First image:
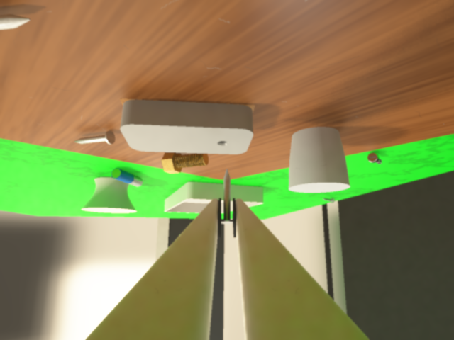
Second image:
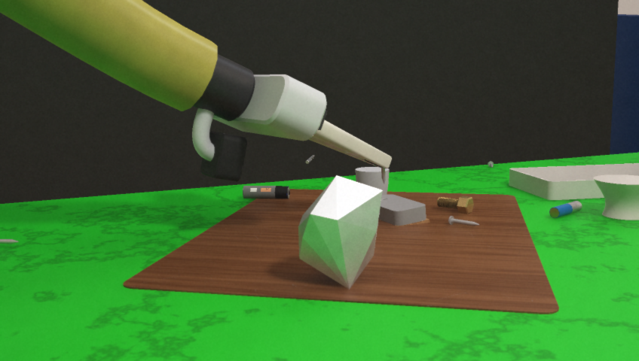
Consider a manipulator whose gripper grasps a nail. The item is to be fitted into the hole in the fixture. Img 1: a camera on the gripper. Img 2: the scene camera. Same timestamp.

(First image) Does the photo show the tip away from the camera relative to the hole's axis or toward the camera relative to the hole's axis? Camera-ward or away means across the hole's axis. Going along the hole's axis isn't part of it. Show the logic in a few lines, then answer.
The first image: tip at [226, 169], hole at [222, 143]
The second image: tip at [384, 184], hole at [384, 198]
Let g be the gap along the axis, d the offset away from the first image's camera, and s the offset to the right in the first image
s ≈ 2.2 mm
In the first image it looks 13.8 mm out along the axis: 0.92 g + 0.4 d = 13.8
In the second image it looks 0.8 mm across the axis (right is positive): 0.82 d - 0.57 s = 0.8
Solving: g = 13.9 mm, d = 2.5 mm
Final answer: away
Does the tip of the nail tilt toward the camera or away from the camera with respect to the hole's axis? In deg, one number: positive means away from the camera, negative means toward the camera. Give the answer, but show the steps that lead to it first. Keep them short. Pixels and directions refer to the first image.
If it were straight, the nail would be seen about 71° from end-on
It's seen about 71° from end-on
Its rear end leans 71 - 71 = 0°
Final answer: 0
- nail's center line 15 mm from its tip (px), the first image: [226, 196]
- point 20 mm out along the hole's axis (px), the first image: [222, 178]
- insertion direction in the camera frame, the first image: [0.00, -0.95, 0.31]
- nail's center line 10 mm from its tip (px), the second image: [383, 174]
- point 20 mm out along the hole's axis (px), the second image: [383, 178]
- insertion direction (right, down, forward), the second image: [0.09, 0.98, 0.19]
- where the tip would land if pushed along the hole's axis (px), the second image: [385, 198]
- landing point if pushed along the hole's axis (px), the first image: [226, 145]
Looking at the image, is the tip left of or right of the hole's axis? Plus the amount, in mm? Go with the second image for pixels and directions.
right, 0.7 mm
